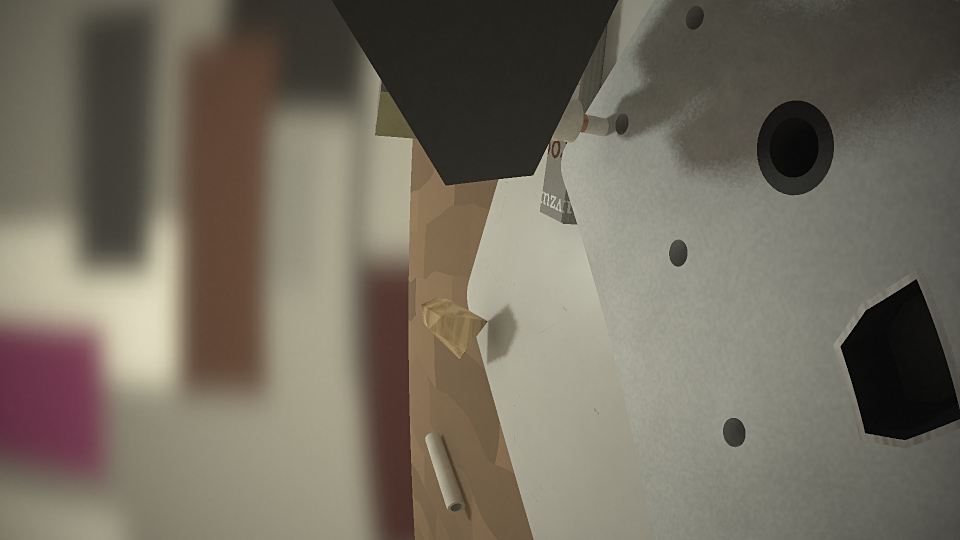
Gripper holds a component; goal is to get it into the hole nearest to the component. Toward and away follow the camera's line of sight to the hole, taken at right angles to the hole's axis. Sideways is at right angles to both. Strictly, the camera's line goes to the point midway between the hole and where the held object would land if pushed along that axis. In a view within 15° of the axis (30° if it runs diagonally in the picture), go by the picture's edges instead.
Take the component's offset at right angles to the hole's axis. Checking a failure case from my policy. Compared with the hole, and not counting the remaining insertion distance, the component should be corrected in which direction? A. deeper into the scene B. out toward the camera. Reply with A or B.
B
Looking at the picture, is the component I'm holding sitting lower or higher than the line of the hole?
lower
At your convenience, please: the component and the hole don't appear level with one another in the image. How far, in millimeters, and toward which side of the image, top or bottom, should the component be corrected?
Toward the top, 1.3 mm
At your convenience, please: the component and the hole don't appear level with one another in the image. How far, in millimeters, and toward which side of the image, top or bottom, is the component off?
Toward the bottom, 1.3 mm
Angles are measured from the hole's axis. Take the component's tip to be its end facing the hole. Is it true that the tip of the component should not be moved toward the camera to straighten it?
Yes
